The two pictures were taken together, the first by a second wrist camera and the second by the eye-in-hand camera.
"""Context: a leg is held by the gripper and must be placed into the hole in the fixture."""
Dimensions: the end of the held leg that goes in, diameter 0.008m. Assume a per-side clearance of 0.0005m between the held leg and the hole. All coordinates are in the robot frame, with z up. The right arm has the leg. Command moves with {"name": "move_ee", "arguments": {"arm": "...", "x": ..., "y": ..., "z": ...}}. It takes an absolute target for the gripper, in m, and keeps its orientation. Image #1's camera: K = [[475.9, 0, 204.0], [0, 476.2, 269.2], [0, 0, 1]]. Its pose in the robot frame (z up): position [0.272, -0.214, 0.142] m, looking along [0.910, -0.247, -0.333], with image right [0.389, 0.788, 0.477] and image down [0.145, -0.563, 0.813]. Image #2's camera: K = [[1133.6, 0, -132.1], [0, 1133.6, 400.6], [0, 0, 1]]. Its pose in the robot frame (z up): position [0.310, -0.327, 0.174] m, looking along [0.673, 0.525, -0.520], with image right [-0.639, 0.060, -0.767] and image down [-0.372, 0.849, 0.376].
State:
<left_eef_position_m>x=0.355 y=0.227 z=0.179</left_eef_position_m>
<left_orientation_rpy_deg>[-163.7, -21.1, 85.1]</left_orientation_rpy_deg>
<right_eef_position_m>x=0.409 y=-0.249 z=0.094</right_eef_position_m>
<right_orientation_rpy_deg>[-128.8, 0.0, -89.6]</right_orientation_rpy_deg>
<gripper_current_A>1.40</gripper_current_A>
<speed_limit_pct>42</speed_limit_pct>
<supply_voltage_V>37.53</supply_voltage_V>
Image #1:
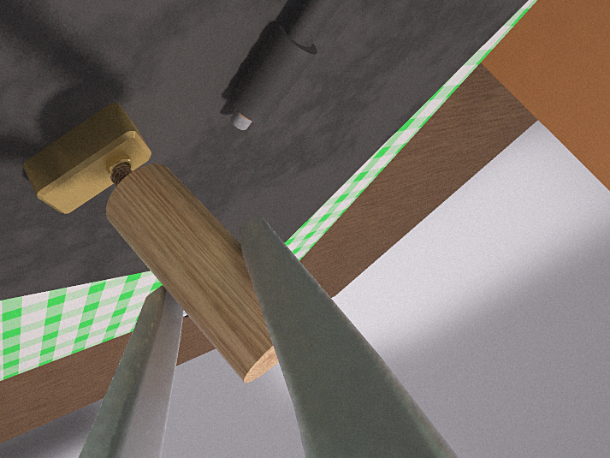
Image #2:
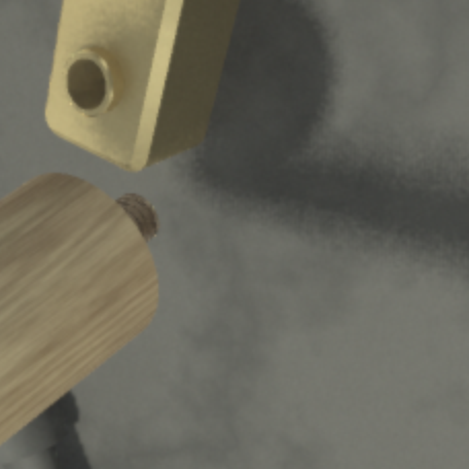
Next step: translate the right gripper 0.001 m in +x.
{"name": "move_ee", "arguments": {"arm": "right", "x": 0.410, "y": -0.249, "z": 0.094}}
